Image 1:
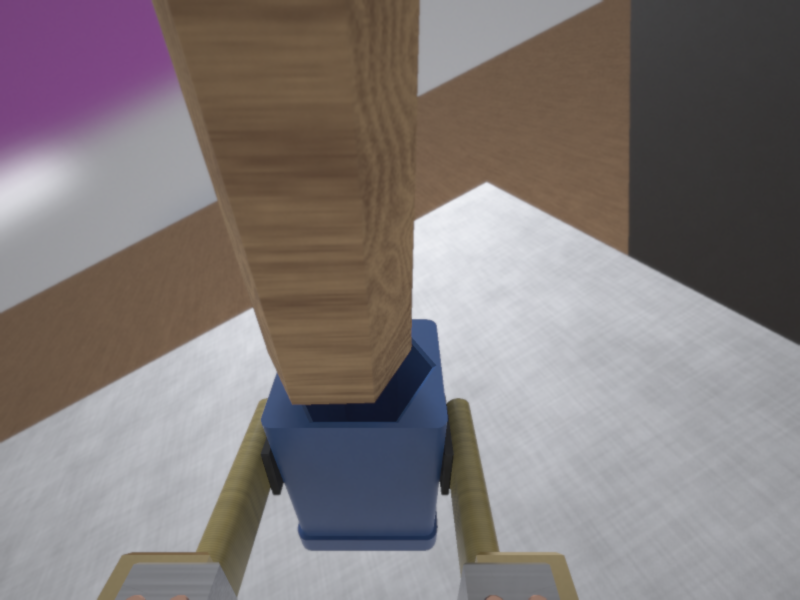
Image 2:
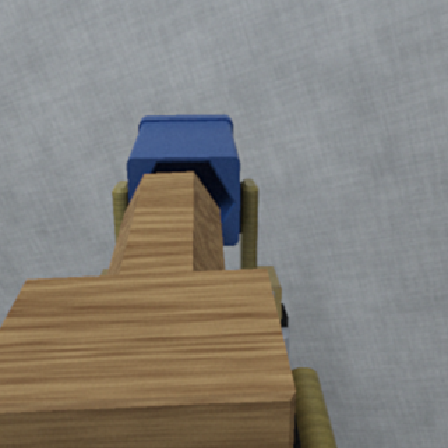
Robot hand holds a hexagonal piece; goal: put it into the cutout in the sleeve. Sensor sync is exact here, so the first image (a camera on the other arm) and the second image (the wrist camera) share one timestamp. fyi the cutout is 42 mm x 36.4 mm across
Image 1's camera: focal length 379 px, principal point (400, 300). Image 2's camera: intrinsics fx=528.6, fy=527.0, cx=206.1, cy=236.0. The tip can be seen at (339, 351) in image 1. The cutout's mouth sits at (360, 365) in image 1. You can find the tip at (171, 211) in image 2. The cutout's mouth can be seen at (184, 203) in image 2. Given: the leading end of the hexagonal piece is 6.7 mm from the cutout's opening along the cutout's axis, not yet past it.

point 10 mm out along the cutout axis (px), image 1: (357, 340)
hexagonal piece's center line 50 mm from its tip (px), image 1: (313, 174)
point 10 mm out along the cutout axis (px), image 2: (184, 212)
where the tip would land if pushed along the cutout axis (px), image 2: (172, 205)
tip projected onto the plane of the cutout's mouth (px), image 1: (342, 367)

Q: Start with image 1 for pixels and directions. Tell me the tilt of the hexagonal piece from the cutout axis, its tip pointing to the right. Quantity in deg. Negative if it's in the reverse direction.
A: 0

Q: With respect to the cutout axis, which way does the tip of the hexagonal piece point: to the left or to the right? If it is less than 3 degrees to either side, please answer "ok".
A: ok

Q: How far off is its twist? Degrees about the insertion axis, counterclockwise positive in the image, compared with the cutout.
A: +2

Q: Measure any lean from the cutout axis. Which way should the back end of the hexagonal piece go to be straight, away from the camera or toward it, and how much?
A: Away from the camera, 2 degrees.

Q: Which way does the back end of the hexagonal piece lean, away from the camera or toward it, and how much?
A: Toward the camera, 2 degrees.

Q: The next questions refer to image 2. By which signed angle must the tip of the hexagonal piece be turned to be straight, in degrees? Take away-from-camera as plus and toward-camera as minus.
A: +2°

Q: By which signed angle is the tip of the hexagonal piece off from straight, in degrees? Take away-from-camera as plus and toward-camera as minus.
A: -2°
